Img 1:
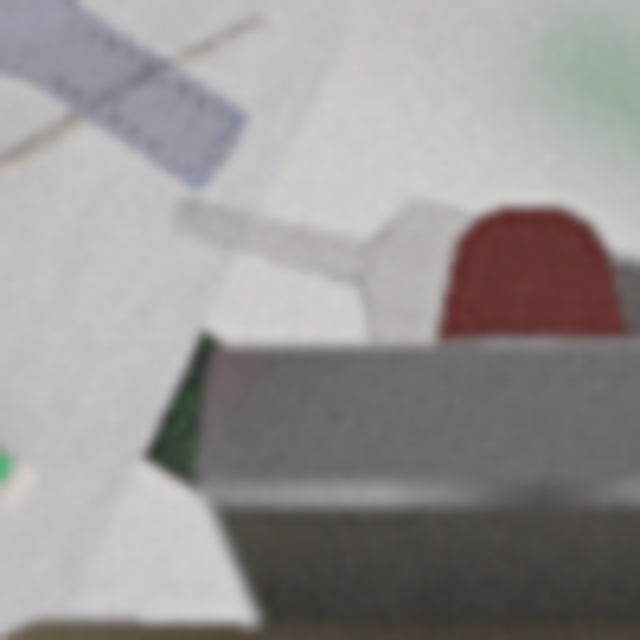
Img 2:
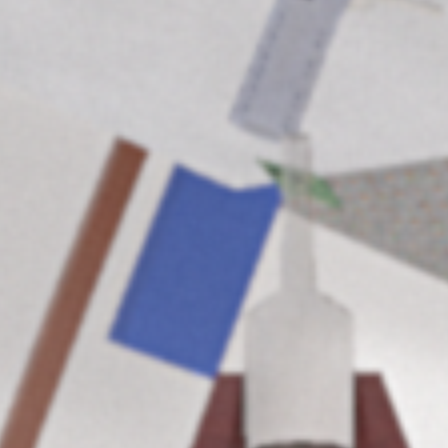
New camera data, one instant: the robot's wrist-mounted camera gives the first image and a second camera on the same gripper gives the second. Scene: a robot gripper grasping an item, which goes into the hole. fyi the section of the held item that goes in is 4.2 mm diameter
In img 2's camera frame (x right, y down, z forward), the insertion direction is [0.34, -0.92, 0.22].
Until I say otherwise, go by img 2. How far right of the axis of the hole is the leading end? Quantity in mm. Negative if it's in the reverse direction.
4.4

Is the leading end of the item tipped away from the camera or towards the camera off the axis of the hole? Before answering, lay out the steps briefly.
If it were straight, the item would be seen about 74° from end-on
It's seen about 81° from end-on
Its rear end leans 81 - 74 = 7° away from the camera, so its leading end points towards the camera
So: towards

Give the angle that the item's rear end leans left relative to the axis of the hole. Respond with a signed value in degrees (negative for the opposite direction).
-21

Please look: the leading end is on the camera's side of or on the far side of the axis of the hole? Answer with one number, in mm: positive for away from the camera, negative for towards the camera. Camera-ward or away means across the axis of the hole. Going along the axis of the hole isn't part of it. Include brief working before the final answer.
Img 2: leading end at [296, 135], hole at [260, 130]
Img 1: leading end at [179, 215], hole at [220, 150]
Let g be the gap along the axis, d the offset away from img 2's camera, and s the offset to the right in img 2
s ≈ 4.4 mm
In img 2 it looks -0.9 mm out along the axis: 0.97 g + 0.26 d - 0.01 s = -0.9
In img 1 it looks 6.8 mm across the axis (down is positive): -0.8 d - 0.61 s = 6.8
Solving: g = 2.3 mm, d = -11.9 mm
So: -11.9
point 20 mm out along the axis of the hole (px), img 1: [393, 261]
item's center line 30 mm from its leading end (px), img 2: [299, 389]
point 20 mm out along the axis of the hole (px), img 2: [207, 272]
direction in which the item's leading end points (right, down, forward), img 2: [-0.01, -1.00, 0.10]
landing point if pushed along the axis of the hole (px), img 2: [302, 118]
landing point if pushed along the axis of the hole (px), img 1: [159, 201]
